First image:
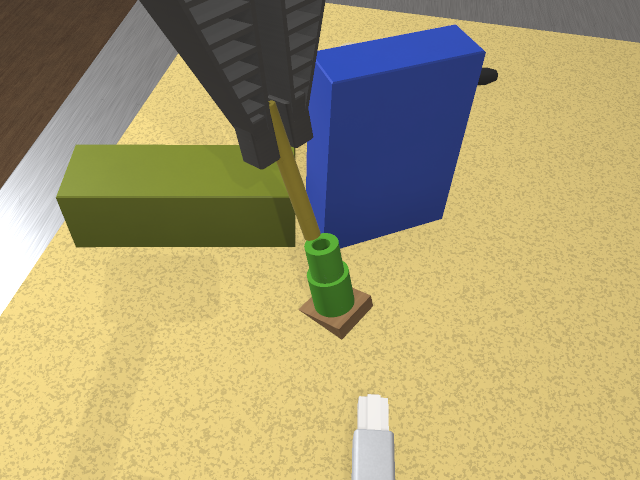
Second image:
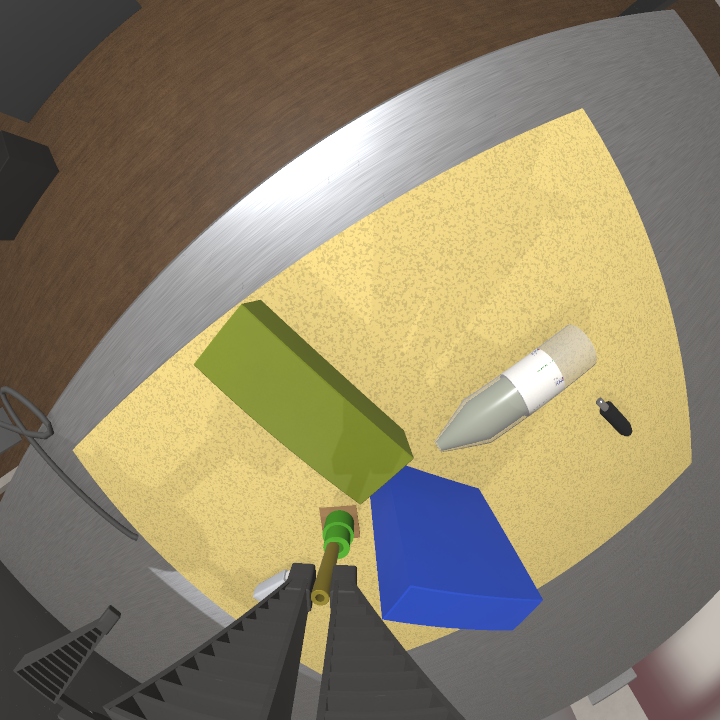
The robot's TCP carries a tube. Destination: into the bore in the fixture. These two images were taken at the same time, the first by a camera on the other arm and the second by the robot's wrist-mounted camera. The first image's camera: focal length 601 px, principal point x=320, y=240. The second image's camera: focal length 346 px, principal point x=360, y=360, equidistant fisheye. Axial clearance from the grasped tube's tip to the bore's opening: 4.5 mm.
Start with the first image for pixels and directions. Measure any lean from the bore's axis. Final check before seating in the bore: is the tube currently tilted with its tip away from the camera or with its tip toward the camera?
It is tilted with its tip 6° toward the camera.
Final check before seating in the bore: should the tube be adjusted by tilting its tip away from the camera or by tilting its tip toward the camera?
It should be adjusted by tilting its tip 6° away from the camera.
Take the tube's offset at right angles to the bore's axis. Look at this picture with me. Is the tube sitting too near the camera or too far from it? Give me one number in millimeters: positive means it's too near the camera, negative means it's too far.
-1.1 mm
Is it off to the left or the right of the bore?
left
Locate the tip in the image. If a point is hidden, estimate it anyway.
x=312, y=235
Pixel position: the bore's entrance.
x=321, y=244
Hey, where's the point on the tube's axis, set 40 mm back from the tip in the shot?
x=282, y=151
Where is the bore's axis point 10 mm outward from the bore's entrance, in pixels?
x=317, y=225
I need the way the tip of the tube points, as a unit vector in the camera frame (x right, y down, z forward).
[0.28, 0.81, 0.52]
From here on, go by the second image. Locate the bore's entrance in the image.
x=336, y=548
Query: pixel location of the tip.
x=332, y=547
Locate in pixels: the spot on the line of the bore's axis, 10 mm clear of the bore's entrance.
x=335, y=556
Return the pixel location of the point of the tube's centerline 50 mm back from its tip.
x=322, y=587
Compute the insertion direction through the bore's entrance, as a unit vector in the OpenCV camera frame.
[0.00, 0.04, 1.00]
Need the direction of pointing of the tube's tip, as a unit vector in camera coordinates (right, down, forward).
[0.01, 0.19, 0.98]
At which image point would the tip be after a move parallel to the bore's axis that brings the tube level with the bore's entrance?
x=333, y=544
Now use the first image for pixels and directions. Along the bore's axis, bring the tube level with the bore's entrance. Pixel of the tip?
x=314, y=243
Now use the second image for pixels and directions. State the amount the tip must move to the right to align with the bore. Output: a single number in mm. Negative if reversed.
2.0
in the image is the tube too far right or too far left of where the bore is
too far left
